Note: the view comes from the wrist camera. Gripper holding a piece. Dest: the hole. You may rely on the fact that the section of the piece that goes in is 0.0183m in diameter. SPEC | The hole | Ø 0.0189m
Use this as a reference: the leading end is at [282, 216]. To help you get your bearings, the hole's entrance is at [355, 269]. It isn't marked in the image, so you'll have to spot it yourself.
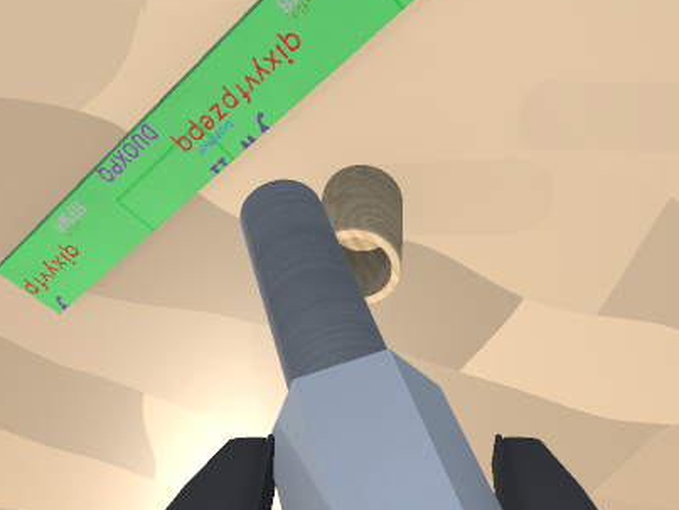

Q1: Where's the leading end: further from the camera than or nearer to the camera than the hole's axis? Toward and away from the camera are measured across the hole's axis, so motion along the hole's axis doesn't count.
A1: nearer
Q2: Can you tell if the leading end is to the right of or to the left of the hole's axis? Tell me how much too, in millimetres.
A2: left, 19.3 mm
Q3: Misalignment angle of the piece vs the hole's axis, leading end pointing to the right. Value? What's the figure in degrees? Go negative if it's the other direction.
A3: -20
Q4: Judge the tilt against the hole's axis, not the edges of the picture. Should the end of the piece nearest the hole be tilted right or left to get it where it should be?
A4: right
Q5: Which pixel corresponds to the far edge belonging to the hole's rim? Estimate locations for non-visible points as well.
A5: [349, 297]
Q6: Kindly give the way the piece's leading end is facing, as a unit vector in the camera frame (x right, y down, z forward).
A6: [-0.33, -0.69, 0.65]
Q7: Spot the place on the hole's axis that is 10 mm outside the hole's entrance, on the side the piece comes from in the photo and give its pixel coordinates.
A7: [353, 291]
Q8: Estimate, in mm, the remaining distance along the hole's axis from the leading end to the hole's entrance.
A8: 13.4 mm
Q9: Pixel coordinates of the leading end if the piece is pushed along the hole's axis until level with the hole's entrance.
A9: [290, 188]
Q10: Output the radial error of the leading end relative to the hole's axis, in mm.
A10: 27.0 mm
